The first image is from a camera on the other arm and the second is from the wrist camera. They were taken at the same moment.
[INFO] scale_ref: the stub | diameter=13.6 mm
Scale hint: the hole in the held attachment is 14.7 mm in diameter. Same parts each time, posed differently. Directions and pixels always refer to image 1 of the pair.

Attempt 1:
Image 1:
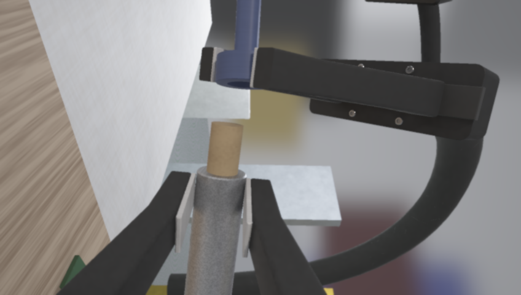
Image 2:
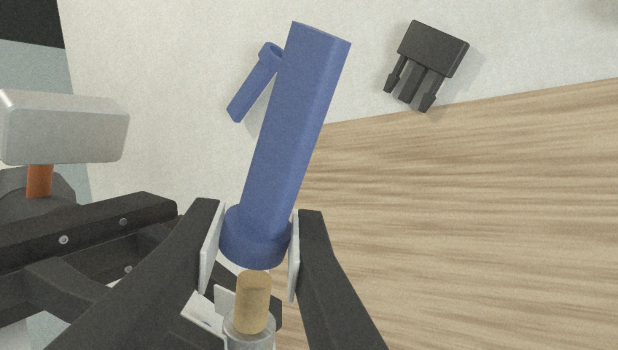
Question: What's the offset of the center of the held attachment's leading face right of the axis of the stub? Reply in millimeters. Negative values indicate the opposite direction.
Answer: 5.2
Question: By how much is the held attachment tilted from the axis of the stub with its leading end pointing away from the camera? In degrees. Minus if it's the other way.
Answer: -9.8
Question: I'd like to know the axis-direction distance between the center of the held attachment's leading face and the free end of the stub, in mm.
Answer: 17.0 mm

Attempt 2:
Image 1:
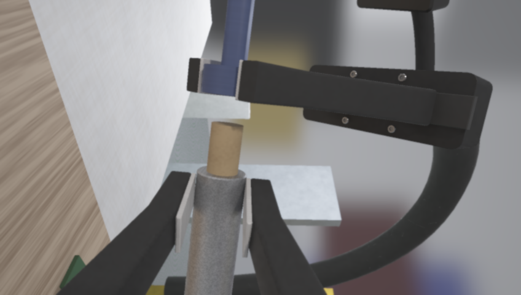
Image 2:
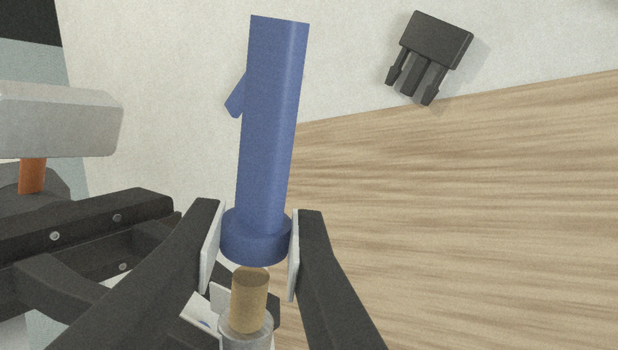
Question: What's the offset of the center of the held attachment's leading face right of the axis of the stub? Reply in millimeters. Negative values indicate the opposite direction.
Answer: 0.0
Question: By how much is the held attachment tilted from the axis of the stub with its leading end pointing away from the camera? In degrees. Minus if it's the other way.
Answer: 0.0
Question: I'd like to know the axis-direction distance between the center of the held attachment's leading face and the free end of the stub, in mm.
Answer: 12.0 mm

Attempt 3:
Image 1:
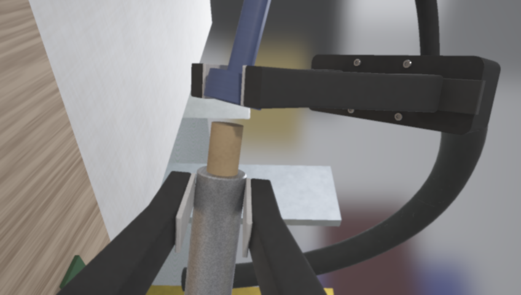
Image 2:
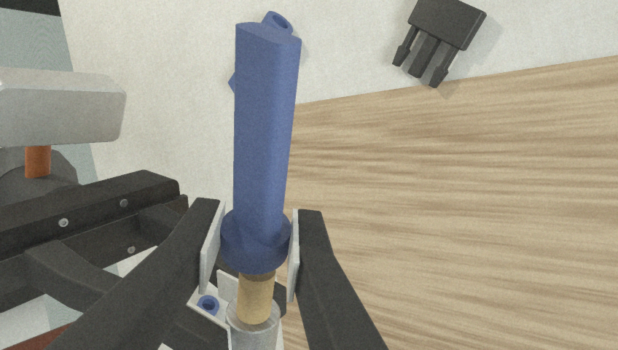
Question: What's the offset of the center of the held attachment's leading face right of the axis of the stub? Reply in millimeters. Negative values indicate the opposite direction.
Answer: 0.9
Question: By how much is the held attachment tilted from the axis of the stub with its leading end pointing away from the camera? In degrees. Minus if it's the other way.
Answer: -4.5
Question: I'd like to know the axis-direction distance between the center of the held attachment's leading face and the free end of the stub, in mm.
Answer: 9.0 mm
